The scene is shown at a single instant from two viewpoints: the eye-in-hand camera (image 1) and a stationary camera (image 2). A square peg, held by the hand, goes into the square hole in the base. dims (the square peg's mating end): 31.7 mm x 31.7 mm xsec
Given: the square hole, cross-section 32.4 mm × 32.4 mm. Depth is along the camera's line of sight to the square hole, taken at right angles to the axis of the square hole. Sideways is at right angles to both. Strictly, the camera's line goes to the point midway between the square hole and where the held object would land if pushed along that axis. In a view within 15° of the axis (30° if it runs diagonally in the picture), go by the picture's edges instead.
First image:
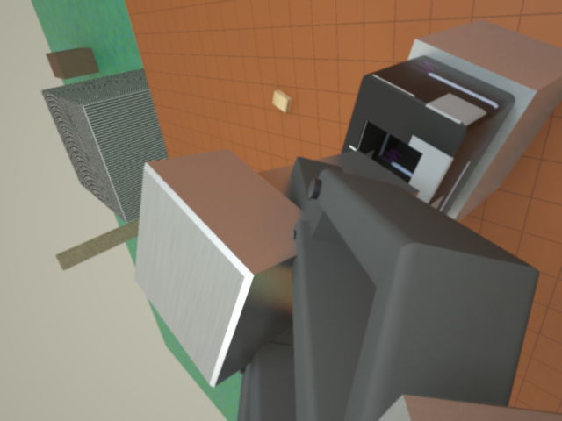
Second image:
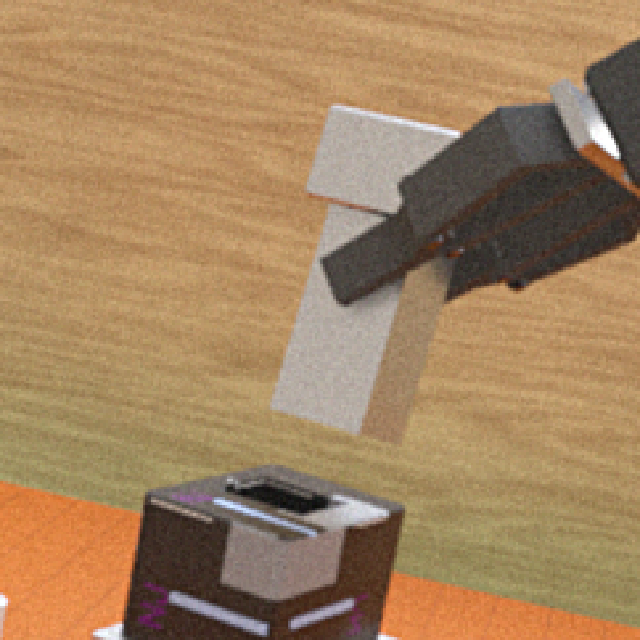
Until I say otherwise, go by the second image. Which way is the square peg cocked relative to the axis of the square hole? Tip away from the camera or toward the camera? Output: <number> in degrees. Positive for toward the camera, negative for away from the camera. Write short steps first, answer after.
If it were straight, the square peg would be seen about 78° from end-on
It's seen about 90° from end-on
Its tail end leans 90 - 78 = 12° away from the camera, so its tip points toward the camera
Final answer: 12

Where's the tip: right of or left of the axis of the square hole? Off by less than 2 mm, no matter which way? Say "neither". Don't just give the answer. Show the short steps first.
Tip at [335, 427], square hole at [282, 495]
Gap along the axis ≈ 26.3 mm
Pushed straight in, it lands at [319, 507]
Its miss has a component of 38.9 px right
Scale that way ≈ 3.17 px/mm
Offset = 38.9 / 3.17 = 12.3 mm
Final answer: right

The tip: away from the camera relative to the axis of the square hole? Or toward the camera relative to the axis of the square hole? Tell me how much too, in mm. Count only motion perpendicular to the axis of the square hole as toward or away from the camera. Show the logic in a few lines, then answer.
The second image: tip at [335, 427], square hole at [282, 495]
The first image: tip at [370, 200], square hole at [381, 164]
Let g be the gap along the axis, d the offset away from the second image's camera, and s the offset to the right in the second image
s ≈ 12.3 mm
In the second image it looks 24.0 mm out along the axis: 0.97 g + 0.24 d = 24.0
In the first image it looks 11.3 mm across the axis (down is positive): -0.87 d + 0.5 s = 11.3
Solving: g = 26.2 mm, d = -5.9 mm
Final answer: 5.9 mm toward
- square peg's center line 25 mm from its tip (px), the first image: [336, 214]
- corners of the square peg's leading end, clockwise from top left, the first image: [357, 149], [419, 191], [383, 250], [331, 208]
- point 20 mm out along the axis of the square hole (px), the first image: [355, 178]
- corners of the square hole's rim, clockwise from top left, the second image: [213, 487], [265, 476], [350, 503], [300, 516]
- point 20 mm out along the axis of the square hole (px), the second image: [294, 435]
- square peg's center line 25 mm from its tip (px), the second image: [358, 350]
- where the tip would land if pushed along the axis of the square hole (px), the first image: [405, 178]
